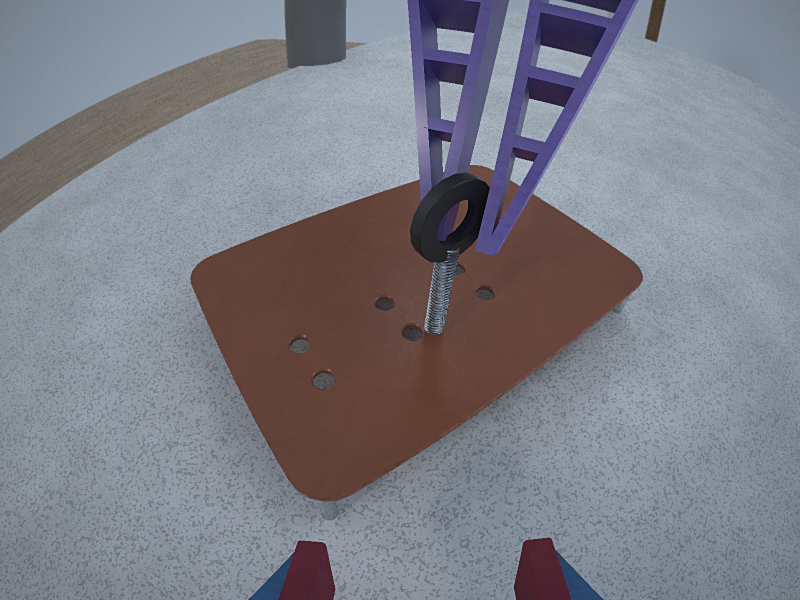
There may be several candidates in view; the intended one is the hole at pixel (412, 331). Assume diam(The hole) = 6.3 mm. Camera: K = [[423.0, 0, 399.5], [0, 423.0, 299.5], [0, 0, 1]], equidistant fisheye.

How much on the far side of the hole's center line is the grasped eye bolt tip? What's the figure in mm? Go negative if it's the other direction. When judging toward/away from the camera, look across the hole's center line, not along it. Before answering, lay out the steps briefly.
Tip at (433, 327), hole at (412, 331)
Gap along the axis ≈ 1.4 mm
Pushed straight in, it lands at (433, 330)
Its miss has a component of 3.1 px away from the camera
Scale that way ≈ 2.48 px/mm
Offset = 3.1 / 2.48 = 1.2 mm
Answer: +1.2

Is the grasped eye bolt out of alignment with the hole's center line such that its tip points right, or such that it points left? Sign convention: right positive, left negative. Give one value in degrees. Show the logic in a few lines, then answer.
Tip at (433, 327)
50 mm back along its center line: (459, 182)
If it were straight, that would be at (451, 180)
The difference has a component of 8.6 px right
At about 4.45 px/mm, that's 8.6 / 4.45 = 1.9 mm
Its upper end leans asin(1.9 / 50) = 2° that way, so its tip points left
Answer: -2
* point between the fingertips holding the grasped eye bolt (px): (461, 244)
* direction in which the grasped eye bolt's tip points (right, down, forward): [-0.06, 0.69, 0.72]
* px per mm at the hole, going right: 3.3
